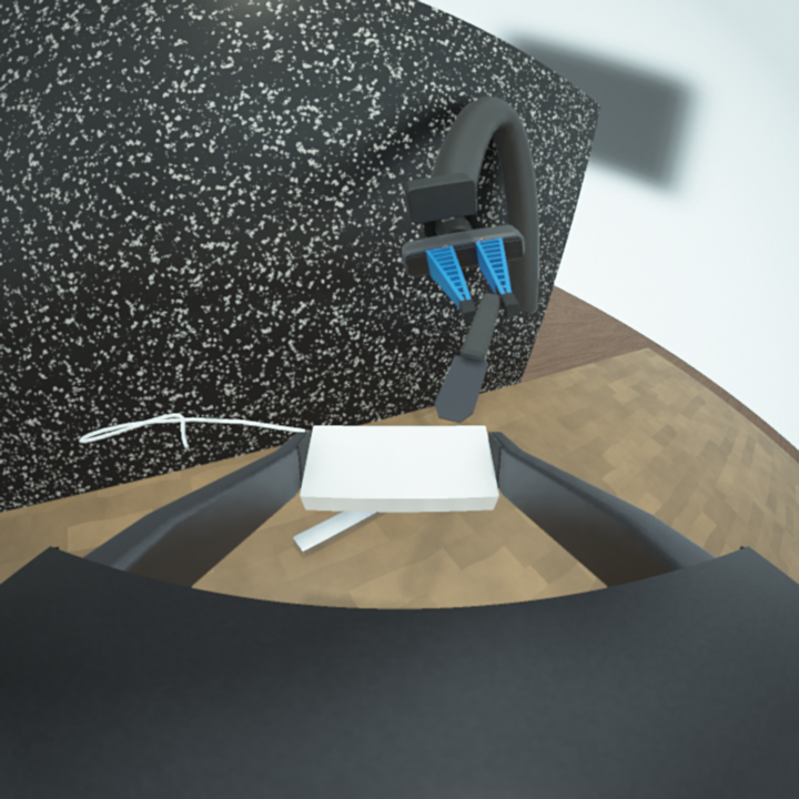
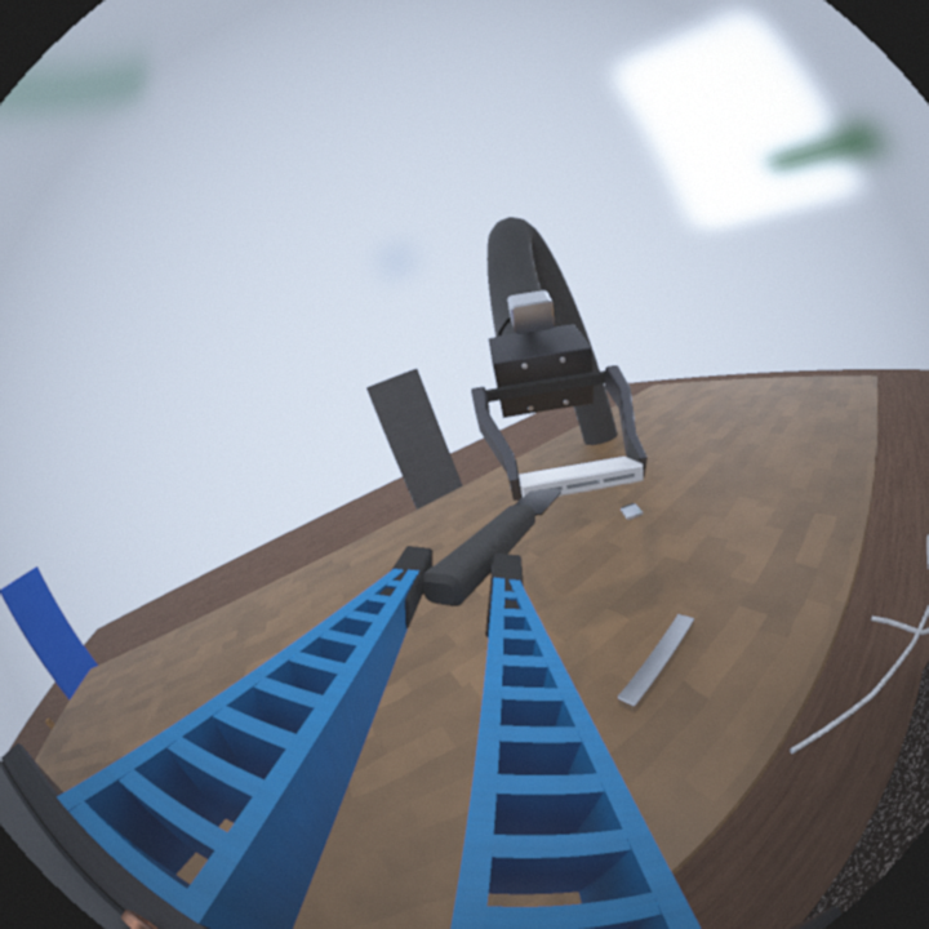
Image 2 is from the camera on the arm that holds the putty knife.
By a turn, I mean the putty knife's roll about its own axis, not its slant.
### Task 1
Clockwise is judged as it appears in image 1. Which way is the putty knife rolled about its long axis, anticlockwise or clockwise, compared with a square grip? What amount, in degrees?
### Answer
clockwise, 12°
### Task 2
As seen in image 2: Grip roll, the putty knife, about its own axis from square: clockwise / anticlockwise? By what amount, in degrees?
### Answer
anticlockwise, 12°
